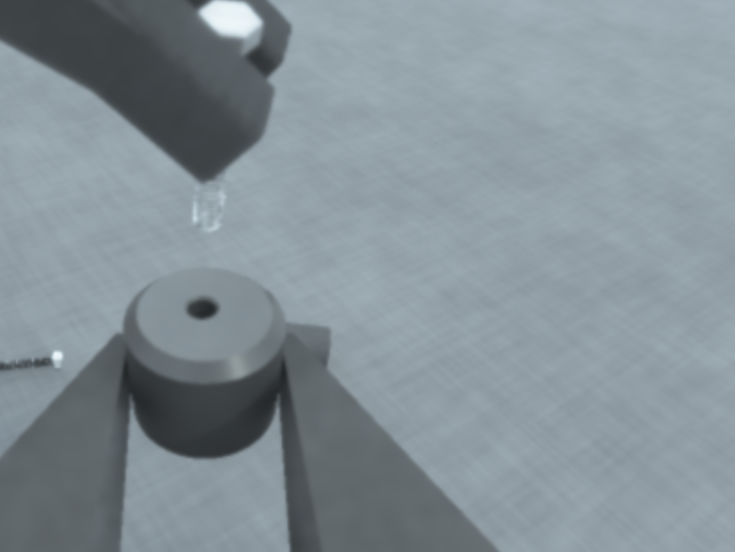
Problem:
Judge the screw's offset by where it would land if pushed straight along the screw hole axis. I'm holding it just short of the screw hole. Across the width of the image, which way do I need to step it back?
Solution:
To the left.
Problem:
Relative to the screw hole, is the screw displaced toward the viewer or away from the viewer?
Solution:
Toward the viewer
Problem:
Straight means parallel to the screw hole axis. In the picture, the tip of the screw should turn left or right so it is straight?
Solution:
right
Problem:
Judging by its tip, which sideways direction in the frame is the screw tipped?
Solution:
Left
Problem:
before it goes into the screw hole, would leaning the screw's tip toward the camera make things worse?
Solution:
no
